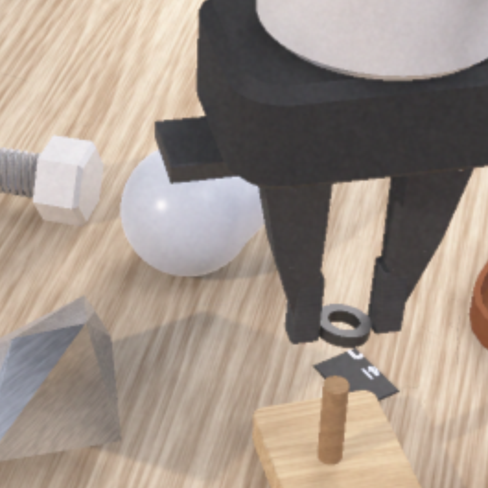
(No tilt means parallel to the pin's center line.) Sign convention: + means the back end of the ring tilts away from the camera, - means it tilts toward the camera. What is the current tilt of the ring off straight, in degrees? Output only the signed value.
+6.6
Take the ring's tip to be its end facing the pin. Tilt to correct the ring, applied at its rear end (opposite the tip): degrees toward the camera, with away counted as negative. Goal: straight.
6.6°
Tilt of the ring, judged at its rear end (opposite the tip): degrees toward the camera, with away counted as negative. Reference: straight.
-6.6°
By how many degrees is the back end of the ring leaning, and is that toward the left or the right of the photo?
7.4°, toward the right.
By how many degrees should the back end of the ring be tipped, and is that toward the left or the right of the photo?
7.4°, toward the left.
